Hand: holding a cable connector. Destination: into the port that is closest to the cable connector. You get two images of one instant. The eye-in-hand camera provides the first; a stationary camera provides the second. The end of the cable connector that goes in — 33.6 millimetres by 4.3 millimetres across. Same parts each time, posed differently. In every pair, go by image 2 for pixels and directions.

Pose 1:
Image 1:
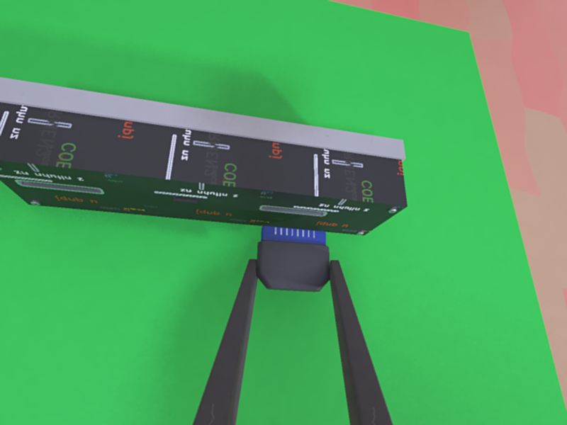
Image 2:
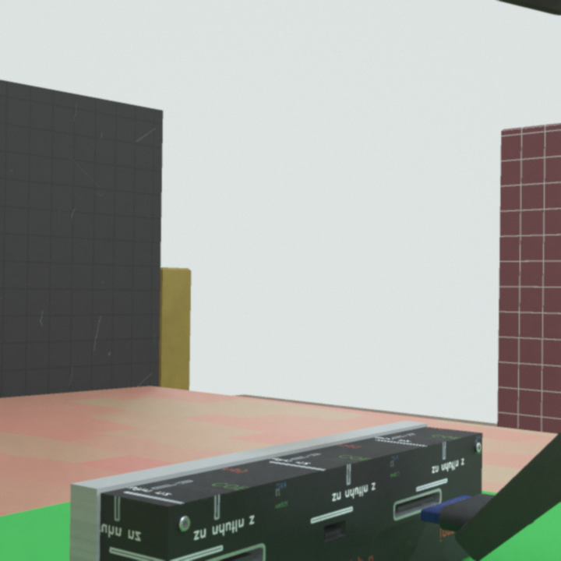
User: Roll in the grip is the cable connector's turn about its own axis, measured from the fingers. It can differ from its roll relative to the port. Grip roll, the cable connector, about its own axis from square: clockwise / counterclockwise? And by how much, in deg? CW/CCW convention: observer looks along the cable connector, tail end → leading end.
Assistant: 15 deg clockwise
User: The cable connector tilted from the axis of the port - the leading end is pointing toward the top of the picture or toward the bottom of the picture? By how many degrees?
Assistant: 0 deg
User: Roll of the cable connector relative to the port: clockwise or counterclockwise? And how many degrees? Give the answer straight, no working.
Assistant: 0 deg
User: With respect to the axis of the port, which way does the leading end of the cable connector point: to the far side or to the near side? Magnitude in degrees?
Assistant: 0 deg
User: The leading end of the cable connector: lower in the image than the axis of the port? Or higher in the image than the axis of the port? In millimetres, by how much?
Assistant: 0.1 mm higher
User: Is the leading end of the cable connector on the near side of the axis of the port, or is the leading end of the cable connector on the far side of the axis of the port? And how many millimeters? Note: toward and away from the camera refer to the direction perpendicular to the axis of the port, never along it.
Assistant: 0.2 mm to the far side
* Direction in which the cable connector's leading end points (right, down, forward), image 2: [-0.79, 0.00, 0.61]

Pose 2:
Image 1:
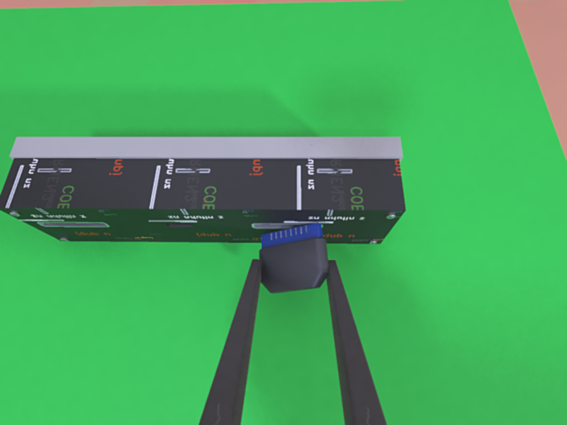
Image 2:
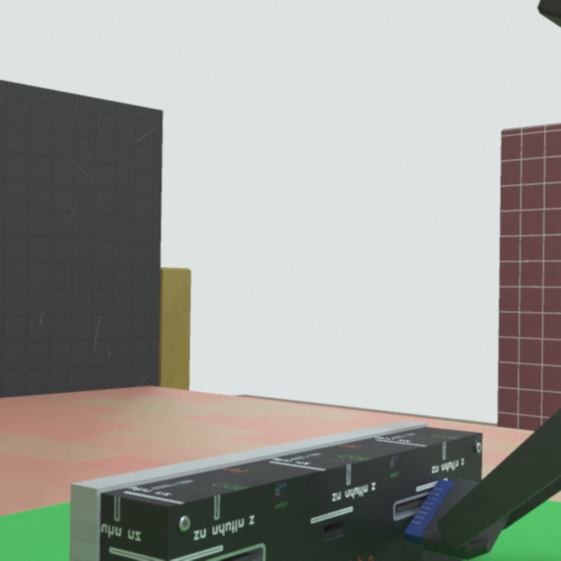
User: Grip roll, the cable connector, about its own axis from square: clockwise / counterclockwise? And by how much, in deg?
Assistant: 28 deg counterclockwise
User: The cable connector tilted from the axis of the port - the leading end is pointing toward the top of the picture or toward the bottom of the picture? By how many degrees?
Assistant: 3 deg up
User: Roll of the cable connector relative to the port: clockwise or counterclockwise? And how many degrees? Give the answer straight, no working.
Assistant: 28 deg counterclockwise
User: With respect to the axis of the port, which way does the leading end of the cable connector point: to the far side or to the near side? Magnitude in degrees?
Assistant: 5 deg to the near side
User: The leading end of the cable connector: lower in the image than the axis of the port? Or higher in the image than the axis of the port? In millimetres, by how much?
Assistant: 1.6 mm lower
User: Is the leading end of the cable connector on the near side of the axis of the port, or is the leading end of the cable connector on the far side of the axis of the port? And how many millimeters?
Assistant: 1.9 mm to the far side
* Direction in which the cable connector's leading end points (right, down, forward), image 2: [-0.83, -0.07, 0.55]

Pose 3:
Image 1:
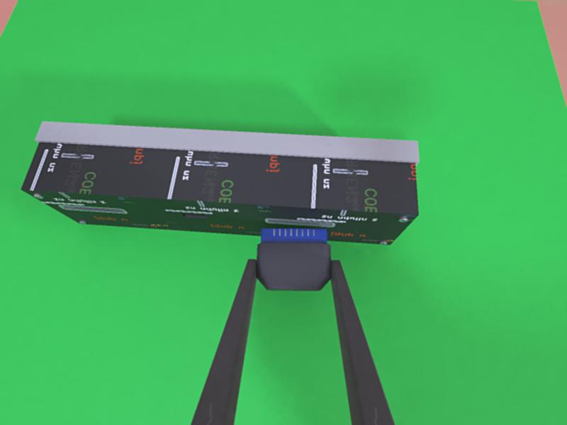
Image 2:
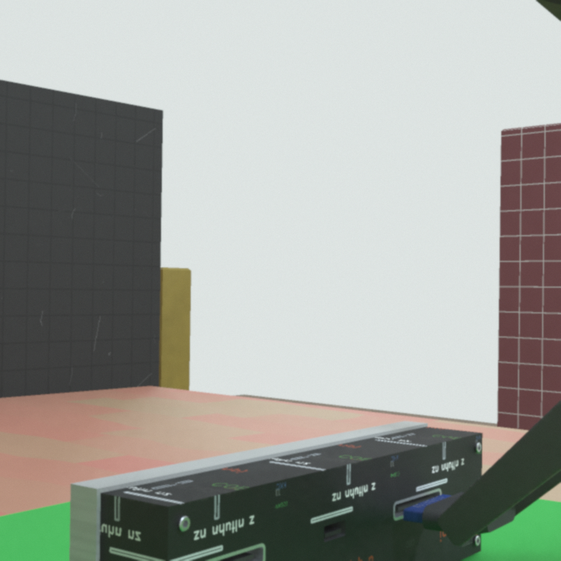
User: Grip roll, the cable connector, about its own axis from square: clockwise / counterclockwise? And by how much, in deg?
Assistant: 0 deg
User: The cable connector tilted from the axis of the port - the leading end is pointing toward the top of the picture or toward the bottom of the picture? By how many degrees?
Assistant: 1 deg down
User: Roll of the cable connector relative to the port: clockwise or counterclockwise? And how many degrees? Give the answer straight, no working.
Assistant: 0 deg
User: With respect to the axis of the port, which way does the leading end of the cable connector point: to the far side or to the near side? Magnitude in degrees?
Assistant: 3 deg to the near side
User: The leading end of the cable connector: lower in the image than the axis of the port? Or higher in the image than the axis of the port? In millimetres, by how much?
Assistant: 0.8 mm lower
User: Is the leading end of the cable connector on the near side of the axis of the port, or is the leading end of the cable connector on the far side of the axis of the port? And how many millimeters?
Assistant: 2.8 mm to the near side
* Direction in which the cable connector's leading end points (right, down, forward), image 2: [-0.83, 0.00, 0.56]

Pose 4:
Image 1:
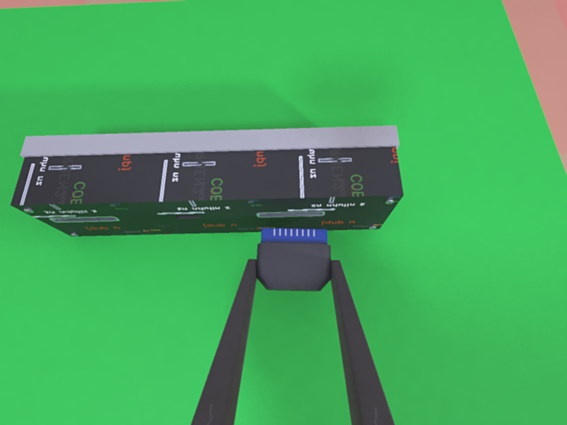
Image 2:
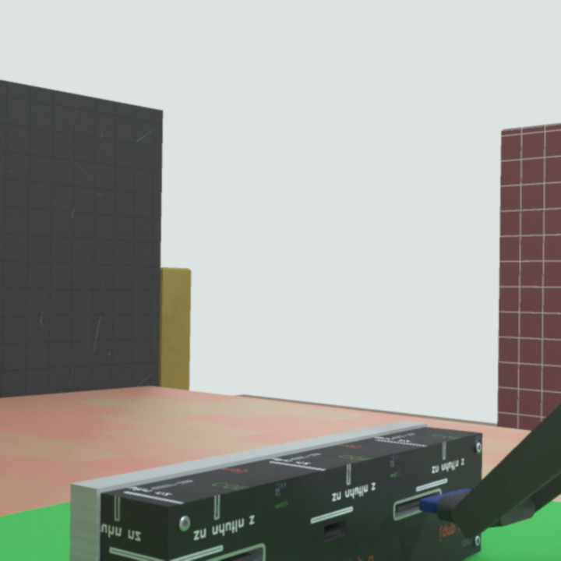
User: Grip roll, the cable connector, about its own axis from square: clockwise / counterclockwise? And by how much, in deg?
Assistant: 1 deg clockwise
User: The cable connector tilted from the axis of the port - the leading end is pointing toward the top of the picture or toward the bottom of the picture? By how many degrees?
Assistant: 2 deg up
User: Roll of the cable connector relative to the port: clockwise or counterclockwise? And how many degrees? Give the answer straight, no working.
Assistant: 1 deg clockwise
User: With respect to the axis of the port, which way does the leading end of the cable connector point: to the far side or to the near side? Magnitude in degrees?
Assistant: 2 deg to the far side
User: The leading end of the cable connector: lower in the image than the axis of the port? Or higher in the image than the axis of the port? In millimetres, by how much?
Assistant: 3.2 mm higher
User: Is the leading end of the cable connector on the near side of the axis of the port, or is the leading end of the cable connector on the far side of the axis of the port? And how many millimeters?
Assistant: 0.9 mm to the far side
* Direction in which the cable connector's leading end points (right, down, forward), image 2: [-0.77, -0.02, 0.64]

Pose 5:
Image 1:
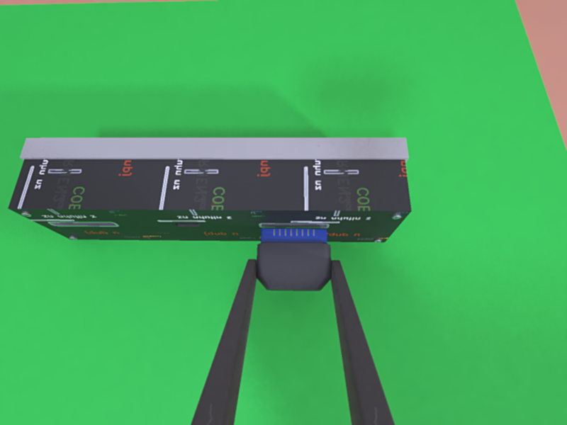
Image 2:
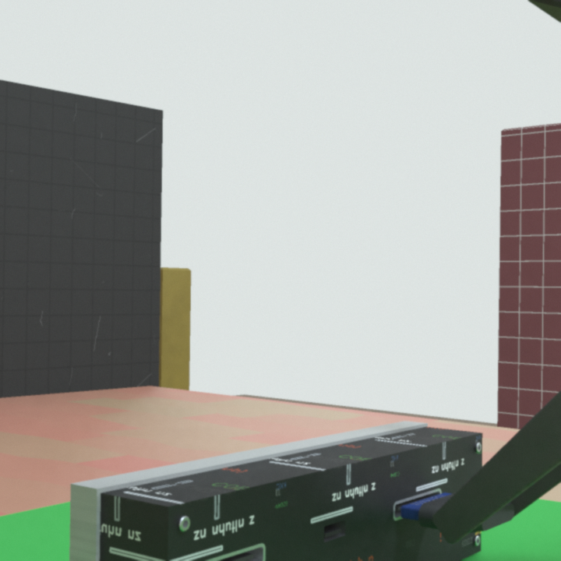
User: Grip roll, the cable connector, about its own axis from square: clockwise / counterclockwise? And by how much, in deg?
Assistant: 0 deg
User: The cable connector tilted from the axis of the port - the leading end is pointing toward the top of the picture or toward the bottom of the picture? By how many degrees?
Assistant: 0 deg
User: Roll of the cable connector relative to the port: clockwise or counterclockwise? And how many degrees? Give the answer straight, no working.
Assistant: 0 deg
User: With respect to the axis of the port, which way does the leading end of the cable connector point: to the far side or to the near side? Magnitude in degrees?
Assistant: 0 deg
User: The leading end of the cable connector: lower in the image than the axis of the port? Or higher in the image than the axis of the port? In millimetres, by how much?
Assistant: 0.0 mm
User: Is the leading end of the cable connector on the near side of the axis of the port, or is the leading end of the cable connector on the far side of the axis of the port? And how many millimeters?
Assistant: 0.0 mm
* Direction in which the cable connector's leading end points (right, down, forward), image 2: [-0.79, -0.01, 0.61]

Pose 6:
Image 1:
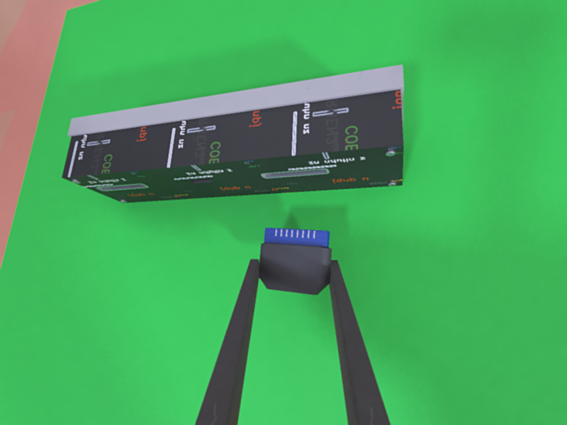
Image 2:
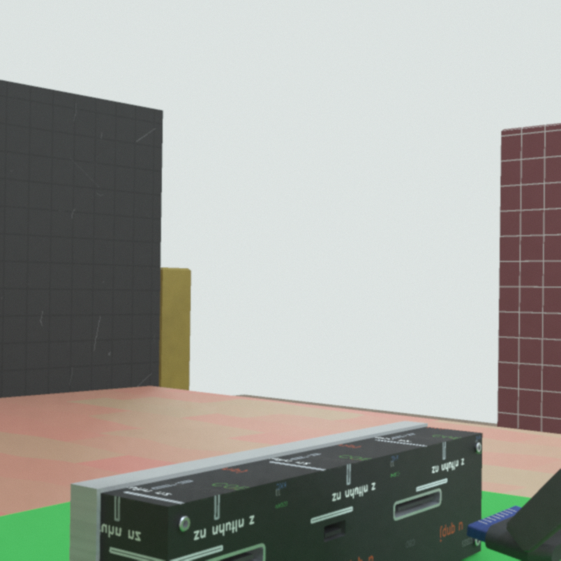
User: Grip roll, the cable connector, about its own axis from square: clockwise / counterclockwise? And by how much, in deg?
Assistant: 20 deg counterclockwise
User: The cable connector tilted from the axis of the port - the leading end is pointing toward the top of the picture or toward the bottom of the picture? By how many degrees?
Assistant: 8 deg up
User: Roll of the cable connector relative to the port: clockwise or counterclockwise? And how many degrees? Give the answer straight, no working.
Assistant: 4 deg counterclockwise
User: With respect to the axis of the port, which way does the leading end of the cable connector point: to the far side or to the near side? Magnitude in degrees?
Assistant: 3 deg to the far side
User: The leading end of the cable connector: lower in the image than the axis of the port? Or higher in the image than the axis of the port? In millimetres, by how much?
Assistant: 1.5 mm lower
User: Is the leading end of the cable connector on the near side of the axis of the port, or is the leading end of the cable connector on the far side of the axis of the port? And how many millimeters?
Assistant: 2.1 mm to the far side
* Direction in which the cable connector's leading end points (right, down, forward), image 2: [-0.73, -0.14, 0.67]
